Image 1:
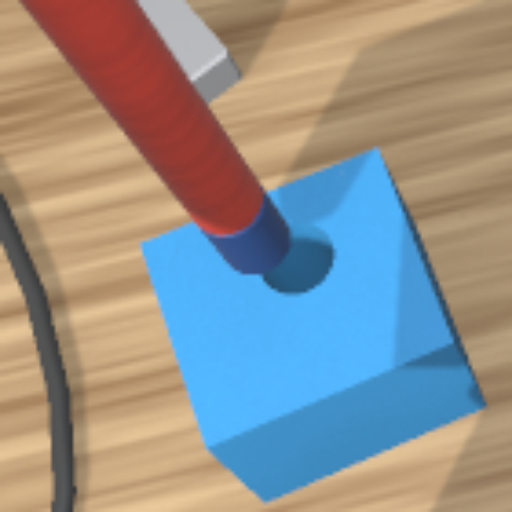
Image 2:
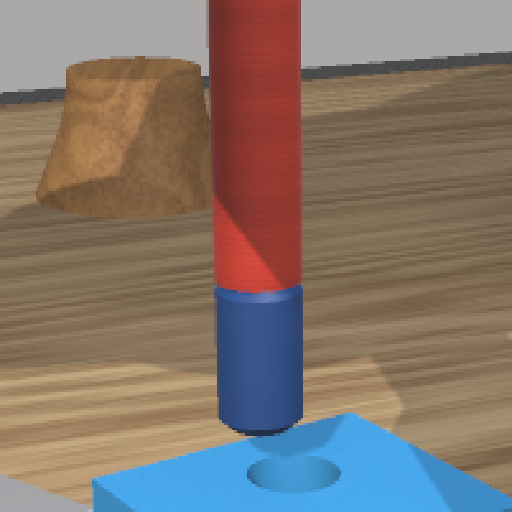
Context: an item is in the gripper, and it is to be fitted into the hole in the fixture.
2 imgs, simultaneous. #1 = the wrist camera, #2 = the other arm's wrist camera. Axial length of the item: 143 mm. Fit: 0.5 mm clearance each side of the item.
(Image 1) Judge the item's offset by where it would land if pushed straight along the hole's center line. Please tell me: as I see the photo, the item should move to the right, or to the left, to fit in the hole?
To the right

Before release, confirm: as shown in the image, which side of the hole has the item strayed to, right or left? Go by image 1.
Left
